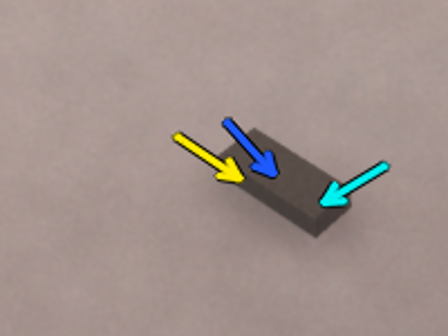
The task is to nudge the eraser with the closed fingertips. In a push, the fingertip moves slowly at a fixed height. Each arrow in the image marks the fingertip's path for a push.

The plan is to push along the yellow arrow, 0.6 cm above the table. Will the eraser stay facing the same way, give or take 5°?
No.
